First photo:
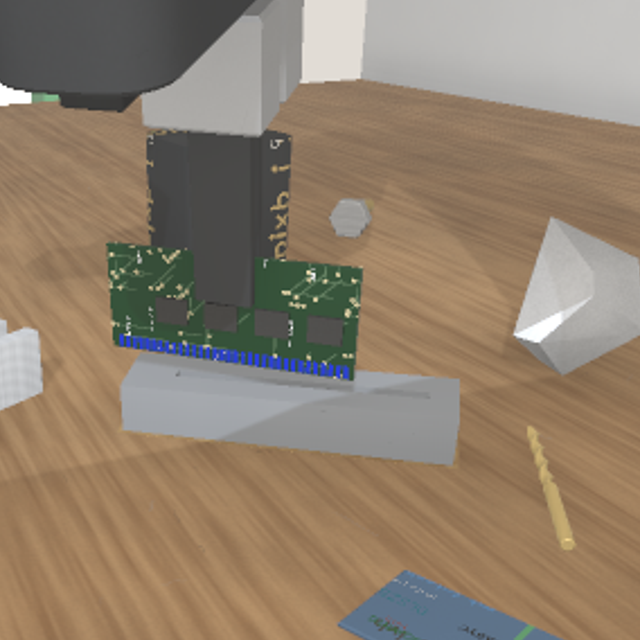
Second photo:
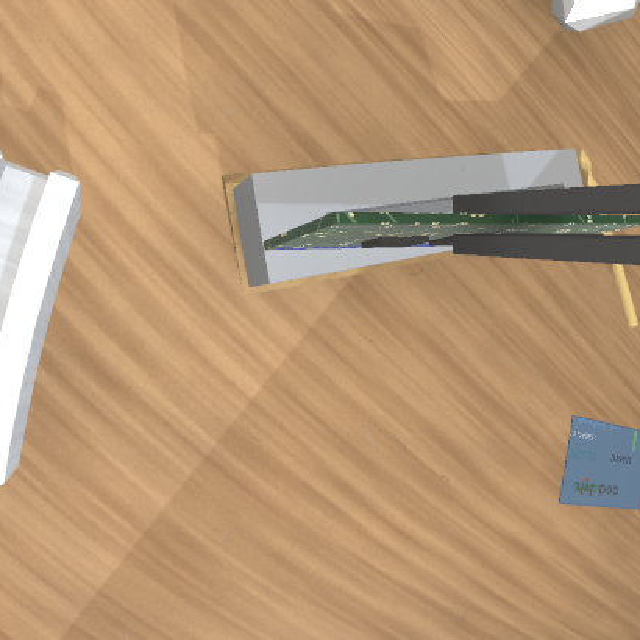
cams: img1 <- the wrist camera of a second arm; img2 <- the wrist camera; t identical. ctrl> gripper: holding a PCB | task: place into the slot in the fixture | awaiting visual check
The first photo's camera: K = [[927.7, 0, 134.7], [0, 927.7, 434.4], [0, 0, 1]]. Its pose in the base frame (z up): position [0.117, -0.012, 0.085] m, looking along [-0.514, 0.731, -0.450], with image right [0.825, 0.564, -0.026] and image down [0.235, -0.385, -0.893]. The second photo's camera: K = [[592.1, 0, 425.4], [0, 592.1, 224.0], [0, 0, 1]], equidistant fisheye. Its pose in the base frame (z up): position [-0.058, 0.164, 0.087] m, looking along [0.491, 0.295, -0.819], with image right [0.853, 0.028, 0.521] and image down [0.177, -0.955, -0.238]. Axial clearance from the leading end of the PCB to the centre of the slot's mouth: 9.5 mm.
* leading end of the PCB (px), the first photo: (228, 361)
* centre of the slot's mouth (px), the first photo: (298, 383)
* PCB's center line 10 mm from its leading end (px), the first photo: (228, 328)
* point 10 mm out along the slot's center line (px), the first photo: (300, 352)
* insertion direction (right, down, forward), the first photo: [0.05, 0.85, 0.53]
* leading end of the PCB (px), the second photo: (427, 242)
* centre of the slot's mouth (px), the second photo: (463, 202)
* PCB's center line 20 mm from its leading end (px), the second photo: (489, 228)
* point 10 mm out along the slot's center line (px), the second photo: (490, 194)
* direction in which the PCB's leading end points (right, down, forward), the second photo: [-0.54, 0.15, 0.83]
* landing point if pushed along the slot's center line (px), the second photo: (403, 247)
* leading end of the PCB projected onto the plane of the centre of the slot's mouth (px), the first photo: (228, 391)
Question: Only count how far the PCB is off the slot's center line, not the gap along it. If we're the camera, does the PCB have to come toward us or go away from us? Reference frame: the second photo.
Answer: away from us
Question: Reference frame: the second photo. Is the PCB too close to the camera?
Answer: Yes.
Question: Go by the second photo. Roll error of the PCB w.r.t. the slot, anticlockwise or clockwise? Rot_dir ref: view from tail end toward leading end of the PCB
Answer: clockwise
